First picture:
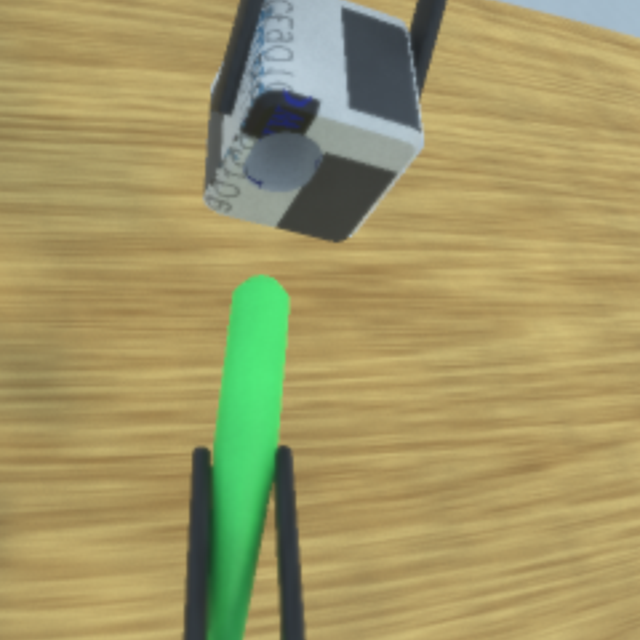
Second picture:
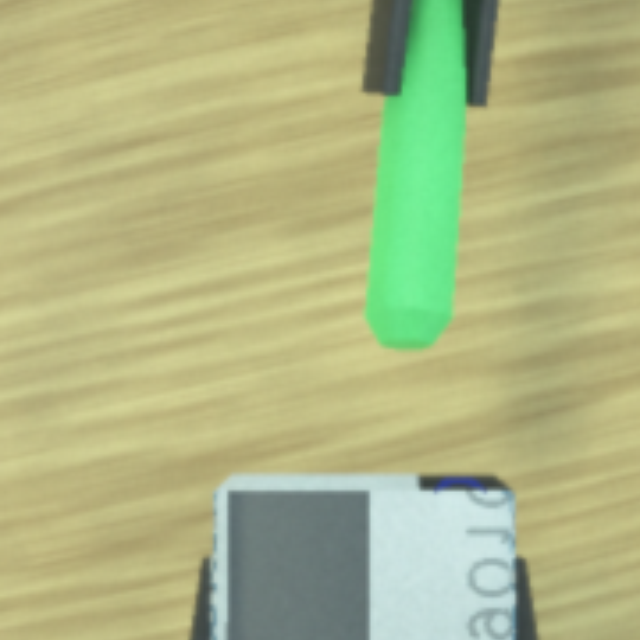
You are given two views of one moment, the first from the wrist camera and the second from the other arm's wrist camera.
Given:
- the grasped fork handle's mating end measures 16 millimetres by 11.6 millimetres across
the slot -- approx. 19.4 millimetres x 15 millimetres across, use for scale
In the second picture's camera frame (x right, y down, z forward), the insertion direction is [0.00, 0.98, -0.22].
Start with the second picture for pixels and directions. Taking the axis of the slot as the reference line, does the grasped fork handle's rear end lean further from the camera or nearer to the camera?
nearer
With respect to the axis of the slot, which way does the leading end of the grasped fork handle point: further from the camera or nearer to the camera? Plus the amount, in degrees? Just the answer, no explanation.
further, 1.6°
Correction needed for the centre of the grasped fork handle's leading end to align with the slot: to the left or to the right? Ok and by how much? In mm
right, 1.8 mm
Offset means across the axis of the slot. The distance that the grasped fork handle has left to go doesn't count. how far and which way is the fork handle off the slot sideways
1.8 mm left
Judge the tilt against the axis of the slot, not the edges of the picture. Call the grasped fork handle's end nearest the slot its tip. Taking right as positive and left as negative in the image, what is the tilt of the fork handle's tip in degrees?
-5.0°
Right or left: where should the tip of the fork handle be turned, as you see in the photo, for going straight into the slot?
right
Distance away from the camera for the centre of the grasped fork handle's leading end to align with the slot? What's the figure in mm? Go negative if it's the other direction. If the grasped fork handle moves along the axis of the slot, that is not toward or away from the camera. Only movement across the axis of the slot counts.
-13.8
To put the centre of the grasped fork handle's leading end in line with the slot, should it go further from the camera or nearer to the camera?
nearer
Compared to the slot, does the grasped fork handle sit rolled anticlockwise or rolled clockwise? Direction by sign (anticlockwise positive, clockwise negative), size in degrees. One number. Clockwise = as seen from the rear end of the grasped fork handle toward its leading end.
20.4
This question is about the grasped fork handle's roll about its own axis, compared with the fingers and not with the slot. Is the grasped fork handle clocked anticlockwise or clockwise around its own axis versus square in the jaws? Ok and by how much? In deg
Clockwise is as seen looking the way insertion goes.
0.0°
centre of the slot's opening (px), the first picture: x=282, y=163
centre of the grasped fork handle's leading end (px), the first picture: x=262, y=289
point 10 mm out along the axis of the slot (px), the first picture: x=282, y=200
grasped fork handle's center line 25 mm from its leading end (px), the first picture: x=251, y=394
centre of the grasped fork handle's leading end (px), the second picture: x=405, y=344
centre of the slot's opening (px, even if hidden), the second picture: x=419, y=486
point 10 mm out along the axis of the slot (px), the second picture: x=419, y=414
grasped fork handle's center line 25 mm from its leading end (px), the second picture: x=418, y=187
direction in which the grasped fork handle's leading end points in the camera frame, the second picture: [-0.09, 0.98, -0.19]
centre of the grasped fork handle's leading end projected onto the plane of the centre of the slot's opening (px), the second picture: x=406, y=495
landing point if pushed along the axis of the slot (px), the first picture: x=263, y=203
